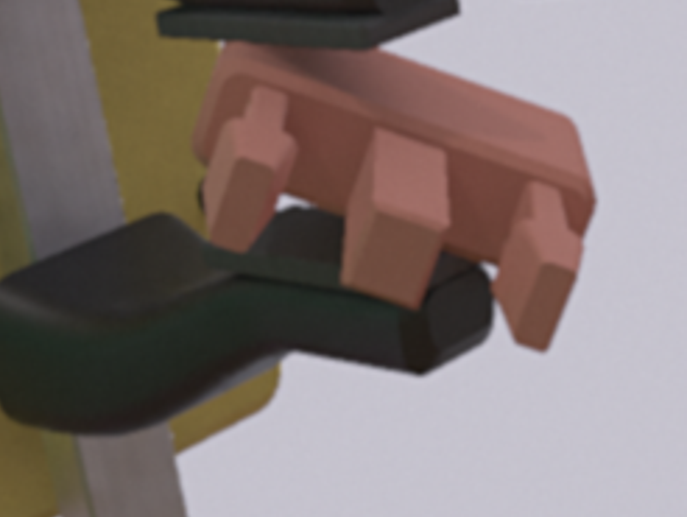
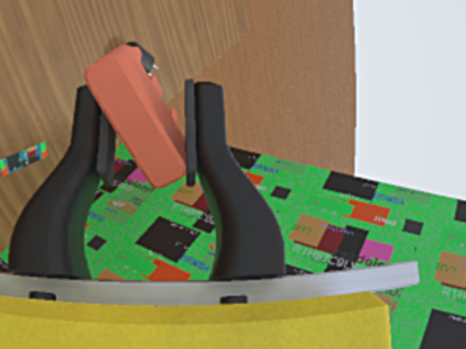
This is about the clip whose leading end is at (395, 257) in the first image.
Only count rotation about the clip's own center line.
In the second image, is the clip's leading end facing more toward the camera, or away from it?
Away
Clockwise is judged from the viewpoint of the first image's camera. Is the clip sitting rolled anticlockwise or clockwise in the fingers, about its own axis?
Clockwise
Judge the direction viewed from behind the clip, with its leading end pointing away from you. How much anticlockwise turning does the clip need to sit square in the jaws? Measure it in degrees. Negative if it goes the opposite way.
-29
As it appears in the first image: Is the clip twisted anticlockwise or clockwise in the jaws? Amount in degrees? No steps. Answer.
29 degrees clockwise
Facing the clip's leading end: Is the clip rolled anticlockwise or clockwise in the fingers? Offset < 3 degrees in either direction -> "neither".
Clockwise
